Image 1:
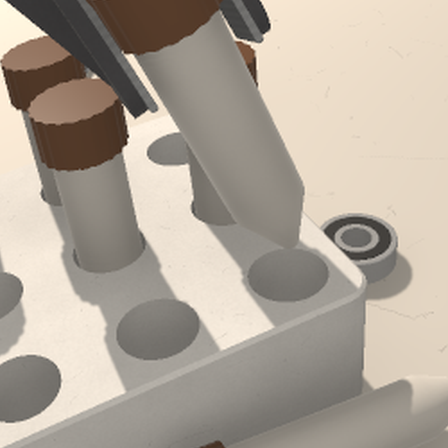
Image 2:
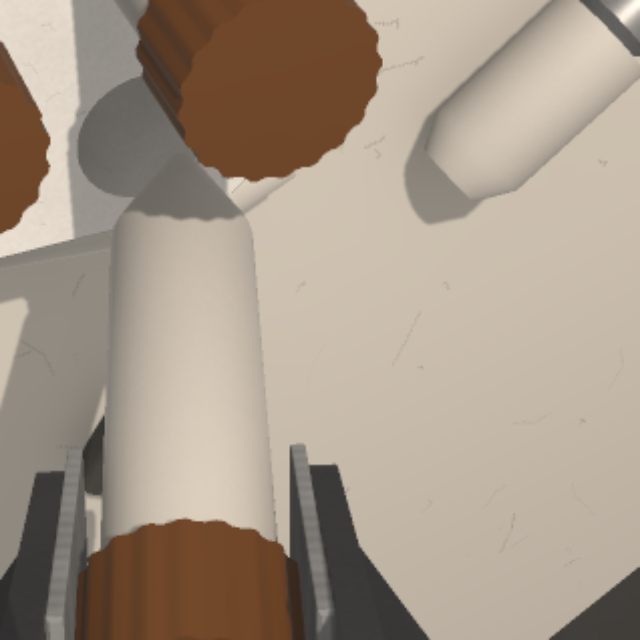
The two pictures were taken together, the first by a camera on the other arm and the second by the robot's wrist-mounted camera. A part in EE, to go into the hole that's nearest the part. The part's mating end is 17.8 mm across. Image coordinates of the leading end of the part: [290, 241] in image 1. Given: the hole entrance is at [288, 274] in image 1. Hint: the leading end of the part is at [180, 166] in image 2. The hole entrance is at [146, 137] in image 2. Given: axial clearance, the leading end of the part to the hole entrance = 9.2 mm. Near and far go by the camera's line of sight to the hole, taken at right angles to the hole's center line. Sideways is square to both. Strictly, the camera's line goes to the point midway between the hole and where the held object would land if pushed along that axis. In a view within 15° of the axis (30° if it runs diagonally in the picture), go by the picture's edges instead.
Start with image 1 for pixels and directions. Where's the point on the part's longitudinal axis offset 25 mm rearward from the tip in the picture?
[252, 172]

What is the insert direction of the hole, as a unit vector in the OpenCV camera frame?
[0.01, 0.68, 0.74]

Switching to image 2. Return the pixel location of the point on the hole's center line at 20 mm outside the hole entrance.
[198, 220]

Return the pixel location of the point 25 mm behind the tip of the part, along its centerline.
[183, 291]

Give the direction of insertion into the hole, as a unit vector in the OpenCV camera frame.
[-0.36, -0.59, 0.73]

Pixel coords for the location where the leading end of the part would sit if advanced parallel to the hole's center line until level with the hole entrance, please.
[157, 129]

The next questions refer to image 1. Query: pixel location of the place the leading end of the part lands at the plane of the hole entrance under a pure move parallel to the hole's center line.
[291, 270]

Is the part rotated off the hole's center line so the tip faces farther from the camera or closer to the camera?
Farther

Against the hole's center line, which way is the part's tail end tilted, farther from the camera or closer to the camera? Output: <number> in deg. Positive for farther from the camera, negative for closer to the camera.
-10

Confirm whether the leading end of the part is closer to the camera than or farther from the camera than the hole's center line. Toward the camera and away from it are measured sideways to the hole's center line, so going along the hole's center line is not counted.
Farther
